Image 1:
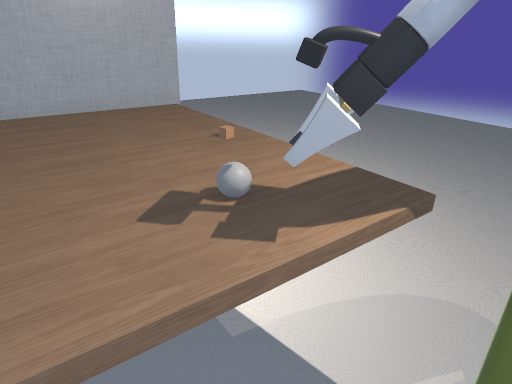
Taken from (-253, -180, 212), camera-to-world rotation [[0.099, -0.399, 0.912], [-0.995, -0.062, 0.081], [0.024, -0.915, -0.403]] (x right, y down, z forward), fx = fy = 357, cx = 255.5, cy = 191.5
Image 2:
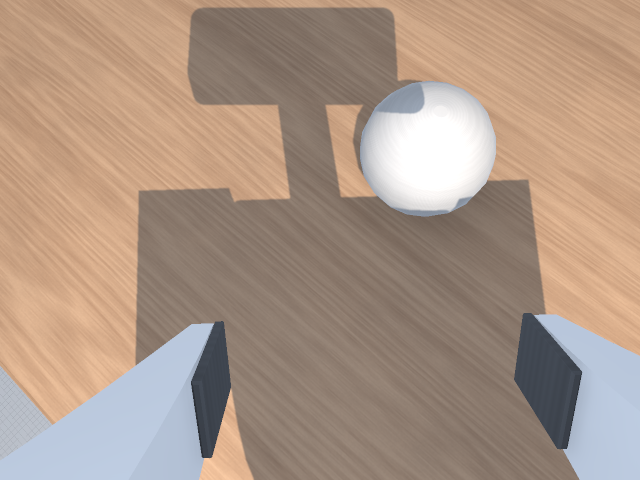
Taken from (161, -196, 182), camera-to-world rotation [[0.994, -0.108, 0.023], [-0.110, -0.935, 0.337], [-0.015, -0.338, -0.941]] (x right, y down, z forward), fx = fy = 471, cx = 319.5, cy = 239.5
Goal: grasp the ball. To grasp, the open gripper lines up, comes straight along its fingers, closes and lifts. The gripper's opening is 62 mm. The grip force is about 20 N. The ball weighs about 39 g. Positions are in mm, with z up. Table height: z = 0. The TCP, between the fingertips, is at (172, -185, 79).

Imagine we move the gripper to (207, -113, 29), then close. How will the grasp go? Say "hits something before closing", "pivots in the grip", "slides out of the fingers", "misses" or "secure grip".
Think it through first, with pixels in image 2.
Open fingertips: (342, 159) and (511, 154)
Their height above the table: 29 mm
Way in: clear.
The fingers overlap it by 19 mm from their tips.
Width at the pads: 46 mm
Once gripped, the pads press on it about 15° from head-on.
Weight: about 39 g
Center of mass: (425, 150)
The pads can hold that.
Answer: secure grip

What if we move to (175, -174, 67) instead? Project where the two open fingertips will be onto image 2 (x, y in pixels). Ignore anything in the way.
(250, 310) and (502, 303)

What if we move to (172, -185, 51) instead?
(248, 365) and (478, 359)

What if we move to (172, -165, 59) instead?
(239, 284) and (470, 278)

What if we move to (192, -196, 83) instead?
(325, 395) and (634, 387)

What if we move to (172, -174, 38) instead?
(253, 333) and (457, 327)

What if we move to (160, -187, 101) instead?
(133, 356) and (501, 347)
